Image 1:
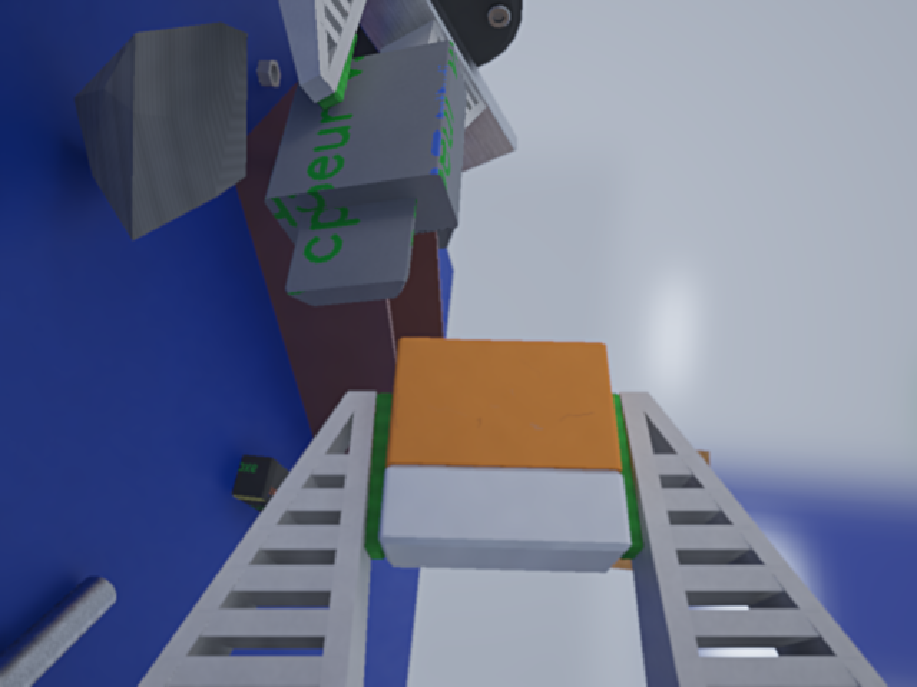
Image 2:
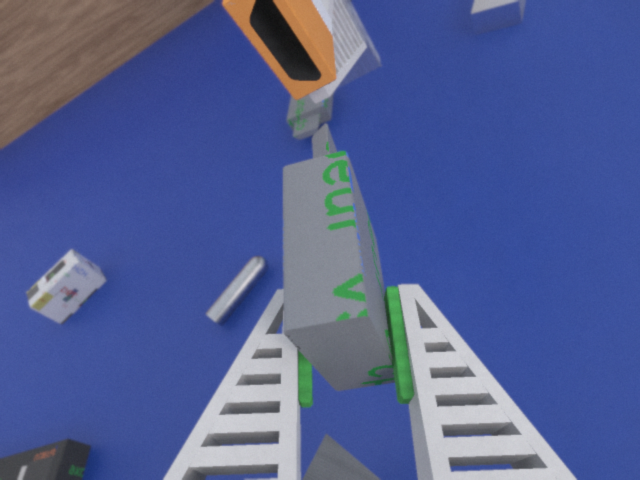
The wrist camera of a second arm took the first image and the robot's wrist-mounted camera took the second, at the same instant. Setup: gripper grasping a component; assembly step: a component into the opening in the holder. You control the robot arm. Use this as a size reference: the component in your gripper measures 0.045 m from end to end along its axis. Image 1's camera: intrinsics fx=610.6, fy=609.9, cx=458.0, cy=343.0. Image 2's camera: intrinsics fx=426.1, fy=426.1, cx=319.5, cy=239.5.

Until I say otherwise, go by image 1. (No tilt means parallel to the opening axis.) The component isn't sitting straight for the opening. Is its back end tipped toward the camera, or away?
Toward
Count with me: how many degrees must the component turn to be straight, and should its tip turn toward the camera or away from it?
2 degrees, toward the camera.
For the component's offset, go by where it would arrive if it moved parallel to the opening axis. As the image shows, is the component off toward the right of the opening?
No
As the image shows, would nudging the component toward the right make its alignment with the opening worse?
No
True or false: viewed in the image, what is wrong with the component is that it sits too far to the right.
False
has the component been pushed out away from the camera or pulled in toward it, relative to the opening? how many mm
pushed out away from the camera, 3.9 mm
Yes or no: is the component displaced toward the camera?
No
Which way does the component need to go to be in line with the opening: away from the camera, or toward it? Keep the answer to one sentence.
It needs to go toward the camera.
